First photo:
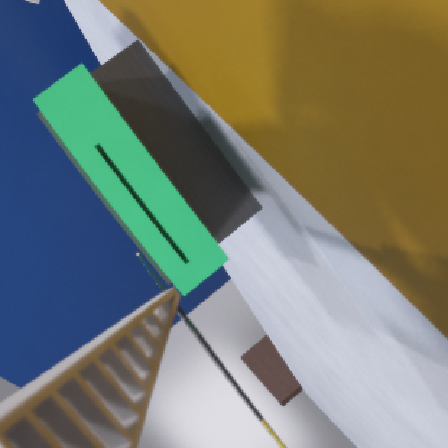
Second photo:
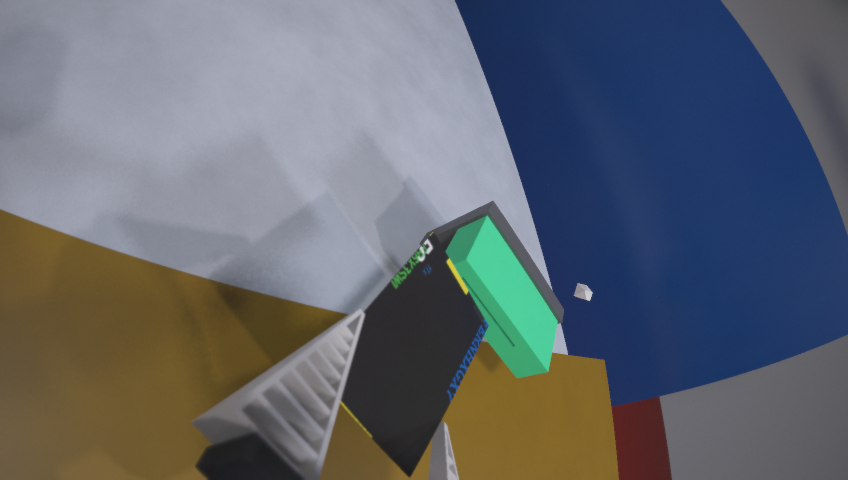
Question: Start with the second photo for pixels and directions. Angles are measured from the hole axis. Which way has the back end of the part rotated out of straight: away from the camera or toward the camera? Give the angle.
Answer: Toward the camera, 3°
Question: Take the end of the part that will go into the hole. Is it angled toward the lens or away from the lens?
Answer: Away from the lens
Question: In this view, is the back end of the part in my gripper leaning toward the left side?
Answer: Yes
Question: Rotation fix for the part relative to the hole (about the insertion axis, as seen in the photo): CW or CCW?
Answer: CCW
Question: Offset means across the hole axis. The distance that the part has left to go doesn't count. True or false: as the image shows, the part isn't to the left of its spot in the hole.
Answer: False
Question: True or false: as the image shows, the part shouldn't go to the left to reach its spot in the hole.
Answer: True
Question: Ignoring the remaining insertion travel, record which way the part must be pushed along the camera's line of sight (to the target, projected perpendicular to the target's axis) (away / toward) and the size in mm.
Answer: Away, 34 mm
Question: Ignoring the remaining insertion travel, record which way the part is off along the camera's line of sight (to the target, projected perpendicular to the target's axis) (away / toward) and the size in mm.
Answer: Toward, 34 mm
